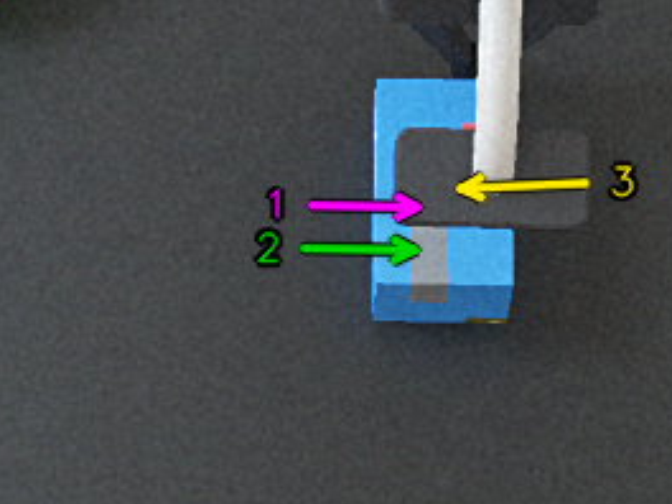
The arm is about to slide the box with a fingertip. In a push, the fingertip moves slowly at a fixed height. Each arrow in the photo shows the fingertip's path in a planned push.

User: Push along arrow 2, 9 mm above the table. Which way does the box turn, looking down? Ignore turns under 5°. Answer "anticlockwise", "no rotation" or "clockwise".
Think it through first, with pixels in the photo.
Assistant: The push goes from [303, 248] to [414, 250].
In the photo, it goes mostly right.
The center of mass is at [441, 200]. Projected to the push's height, it's at [439, 211].
The push's line passes below the center of mass.
Pushing right, below the center of mass, turns it counterclockwise.
Answer: anticlockwise
